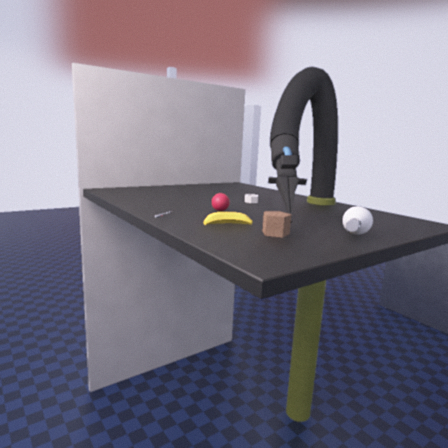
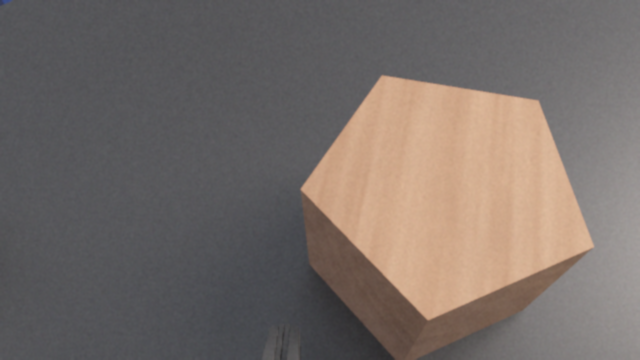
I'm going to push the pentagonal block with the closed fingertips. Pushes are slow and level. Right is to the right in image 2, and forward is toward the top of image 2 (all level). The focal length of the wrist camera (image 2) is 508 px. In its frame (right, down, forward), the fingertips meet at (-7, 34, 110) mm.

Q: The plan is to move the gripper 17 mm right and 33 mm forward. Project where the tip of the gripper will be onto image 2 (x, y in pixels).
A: (356, 201)

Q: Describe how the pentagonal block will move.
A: It slides, and turns clockwise by about 25° (seen from above).

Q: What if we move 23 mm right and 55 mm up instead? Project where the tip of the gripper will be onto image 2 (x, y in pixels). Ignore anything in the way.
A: (435, 226)

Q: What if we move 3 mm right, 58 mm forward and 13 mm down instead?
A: (304, 147)
